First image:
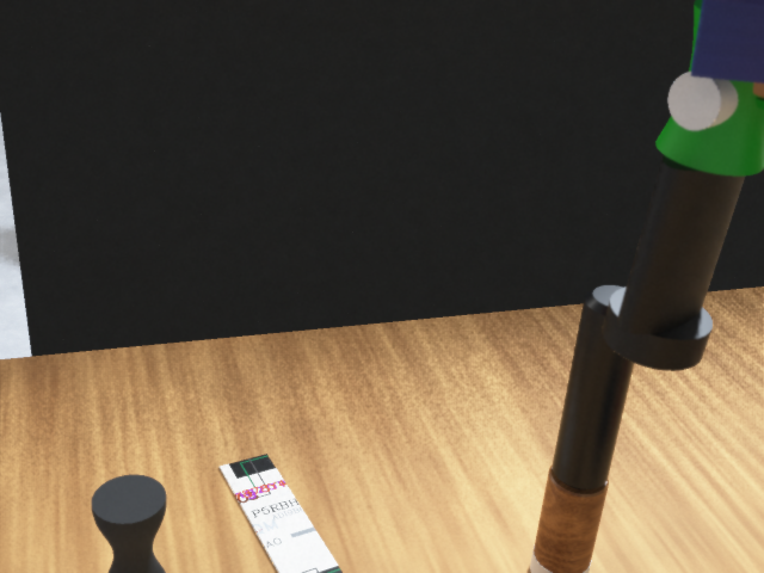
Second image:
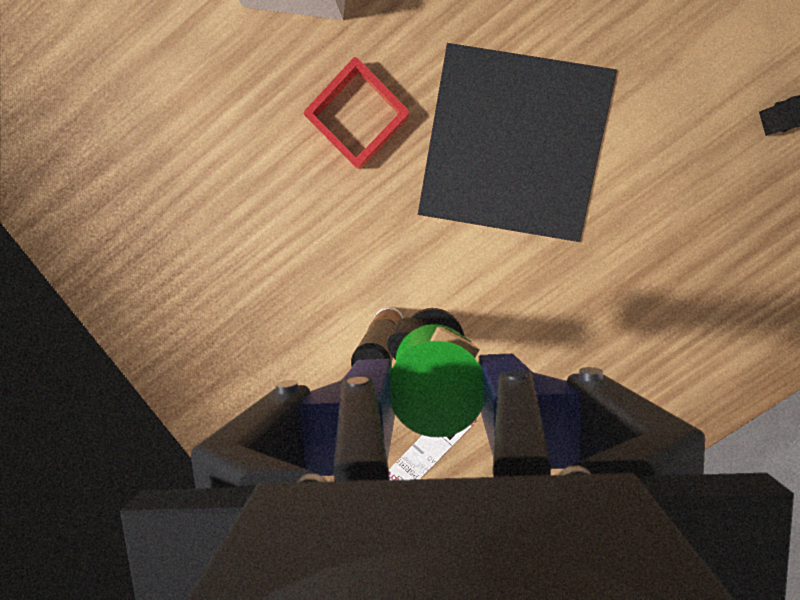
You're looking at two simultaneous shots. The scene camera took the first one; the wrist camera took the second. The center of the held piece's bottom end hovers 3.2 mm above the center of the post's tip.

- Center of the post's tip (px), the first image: (616, 296)
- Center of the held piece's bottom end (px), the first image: (651, 342)
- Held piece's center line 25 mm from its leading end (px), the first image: (678, 255)
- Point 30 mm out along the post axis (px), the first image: (637, 198)
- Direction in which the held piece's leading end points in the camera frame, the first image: [-0.12, 0.86, 0.50]
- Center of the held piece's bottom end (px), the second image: (432, 338)
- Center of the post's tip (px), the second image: (370, 363)
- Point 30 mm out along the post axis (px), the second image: (361, 384)
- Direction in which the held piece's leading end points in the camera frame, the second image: [0.05, -0.07, 1.00]
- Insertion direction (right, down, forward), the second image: [0.05, -0.13, 0.99]
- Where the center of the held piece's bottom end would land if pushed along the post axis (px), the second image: (432, 336)
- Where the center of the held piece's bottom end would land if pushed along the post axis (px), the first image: (649, 353)
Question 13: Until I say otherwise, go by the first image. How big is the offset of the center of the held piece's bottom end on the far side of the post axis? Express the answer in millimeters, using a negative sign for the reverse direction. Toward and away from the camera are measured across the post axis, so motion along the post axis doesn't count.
-26.4
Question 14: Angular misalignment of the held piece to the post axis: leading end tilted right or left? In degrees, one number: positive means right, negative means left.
-3
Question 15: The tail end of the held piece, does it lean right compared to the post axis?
Yes
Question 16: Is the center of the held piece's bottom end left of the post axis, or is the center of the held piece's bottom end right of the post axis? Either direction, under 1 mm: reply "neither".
Right
